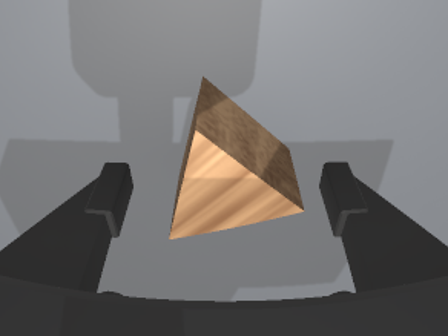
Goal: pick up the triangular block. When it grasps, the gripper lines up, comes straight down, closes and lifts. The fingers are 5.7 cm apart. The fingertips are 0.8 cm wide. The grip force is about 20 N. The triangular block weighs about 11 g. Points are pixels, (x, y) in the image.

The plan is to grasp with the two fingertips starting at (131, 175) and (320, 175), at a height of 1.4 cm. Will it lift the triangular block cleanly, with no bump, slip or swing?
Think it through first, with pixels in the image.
Way in: clear.
The fingers overlap it by 1.5 cm from their tips.
Width at the pads: 3.5 cm
Once gripped, the pads press on it about 5° from head-on.
Weight: about 11 g
Center of mass: (223, 165), 0.8 cm horizontally from the middle of where it's gripped
The pads can hold that.
Answer: Yes
